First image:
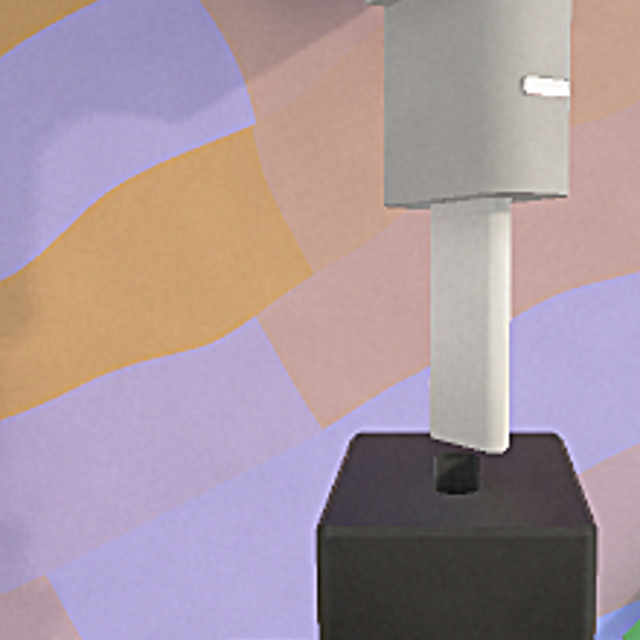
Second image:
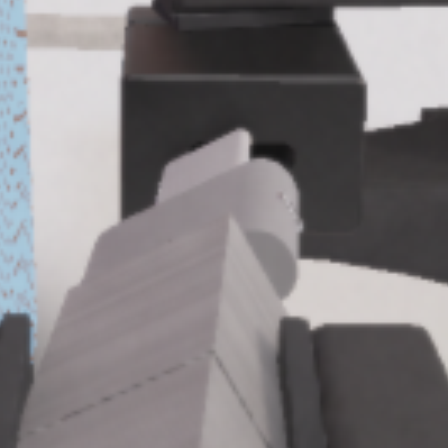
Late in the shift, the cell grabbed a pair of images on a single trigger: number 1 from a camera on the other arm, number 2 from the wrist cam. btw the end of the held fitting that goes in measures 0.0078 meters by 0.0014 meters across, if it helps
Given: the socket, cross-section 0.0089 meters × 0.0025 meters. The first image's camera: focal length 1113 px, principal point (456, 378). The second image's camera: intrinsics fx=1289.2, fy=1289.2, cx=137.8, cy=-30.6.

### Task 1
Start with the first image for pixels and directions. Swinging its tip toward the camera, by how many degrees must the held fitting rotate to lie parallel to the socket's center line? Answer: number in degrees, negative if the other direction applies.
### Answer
-6
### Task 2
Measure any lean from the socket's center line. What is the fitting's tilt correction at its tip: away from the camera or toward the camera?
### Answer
The tip needs 6° away from the camera.
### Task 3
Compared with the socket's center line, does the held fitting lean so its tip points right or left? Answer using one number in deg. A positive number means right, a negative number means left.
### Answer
0
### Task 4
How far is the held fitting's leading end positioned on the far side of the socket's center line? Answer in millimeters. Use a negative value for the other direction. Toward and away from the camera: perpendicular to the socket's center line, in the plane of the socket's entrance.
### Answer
3
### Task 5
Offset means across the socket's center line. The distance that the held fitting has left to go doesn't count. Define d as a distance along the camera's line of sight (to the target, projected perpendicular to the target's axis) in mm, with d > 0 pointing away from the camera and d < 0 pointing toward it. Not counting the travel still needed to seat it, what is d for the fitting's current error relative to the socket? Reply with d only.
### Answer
3
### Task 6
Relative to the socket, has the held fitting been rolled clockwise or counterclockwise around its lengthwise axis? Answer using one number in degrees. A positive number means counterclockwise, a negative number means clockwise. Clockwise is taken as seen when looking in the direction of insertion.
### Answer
30
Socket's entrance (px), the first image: (456, 471)
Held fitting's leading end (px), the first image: (467, 443)
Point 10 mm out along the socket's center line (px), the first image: (456, 296)
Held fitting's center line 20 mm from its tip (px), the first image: (470, 99)
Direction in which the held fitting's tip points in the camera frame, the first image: [-0.01, 1.00, 0.09]
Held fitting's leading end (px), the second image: (207, 153)
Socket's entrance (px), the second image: (241, 156)
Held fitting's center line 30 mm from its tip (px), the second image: (173, 336)
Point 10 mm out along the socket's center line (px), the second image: (250, 206)
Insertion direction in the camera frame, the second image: [0.02, -0.23, 0.97]
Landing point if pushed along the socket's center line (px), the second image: (206, 149)
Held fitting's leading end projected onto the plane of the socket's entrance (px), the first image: (467, 458)
